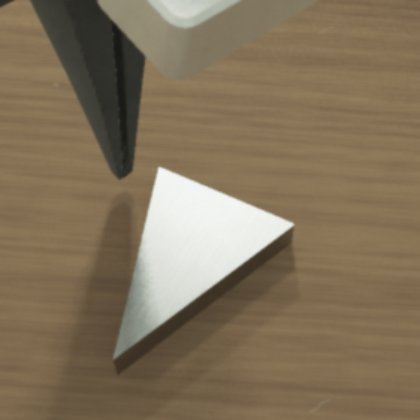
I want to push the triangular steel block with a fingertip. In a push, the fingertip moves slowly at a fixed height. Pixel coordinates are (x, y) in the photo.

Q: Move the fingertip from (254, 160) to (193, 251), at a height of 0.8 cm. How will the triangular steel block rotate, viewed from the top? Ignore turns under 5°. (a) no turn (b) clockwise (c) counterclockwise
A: a

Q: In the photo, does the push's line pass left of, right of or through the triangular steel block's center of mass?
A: Through it

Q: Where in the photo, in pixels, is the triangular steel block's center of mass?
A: (191, 254)

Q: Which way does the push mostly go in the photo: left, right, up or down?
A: down
